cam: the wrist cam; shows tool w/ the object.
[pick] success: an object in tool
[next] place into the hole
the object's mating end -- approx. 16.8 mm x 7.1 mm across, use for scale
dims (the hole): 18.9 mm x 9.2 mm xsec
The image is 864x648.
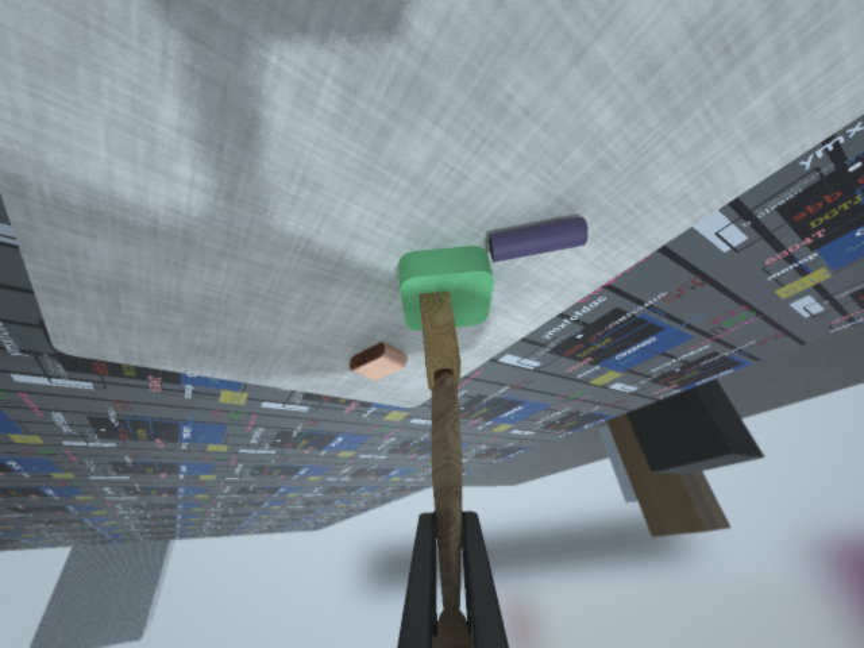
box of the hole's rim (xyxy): [433, 368, 453, 386]

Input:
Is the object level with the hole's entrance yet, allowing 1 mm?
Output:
yes
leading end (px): (443, 378)

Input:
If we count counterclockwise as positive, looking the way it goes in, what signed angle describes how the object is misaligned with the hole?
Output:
-30.2°

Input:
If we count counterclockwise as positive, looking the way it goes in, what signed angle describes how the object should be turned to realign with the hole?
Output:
30.2°
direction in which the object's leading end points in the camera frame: [-0.01, -0.78, 0.62]
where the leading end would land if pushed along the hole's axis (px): (443, 377)

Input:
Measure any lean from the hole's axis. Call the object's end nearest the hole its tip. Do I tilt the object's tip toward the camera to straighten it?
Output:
Yes.
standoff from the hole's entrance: 0.5 mm

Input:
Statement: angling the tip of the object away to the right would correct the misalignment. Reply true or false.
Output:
false

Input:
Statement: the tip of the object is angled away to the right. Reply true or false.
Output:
true

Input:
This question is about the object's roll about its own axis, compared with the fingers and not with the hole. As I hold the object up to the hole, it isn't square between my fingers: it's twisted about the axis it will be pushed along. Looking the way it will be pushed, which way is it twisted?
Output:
Clockwise

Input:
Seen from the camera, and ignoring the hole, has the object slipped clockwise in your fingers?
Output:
Yes
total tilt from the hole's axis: 6.7°
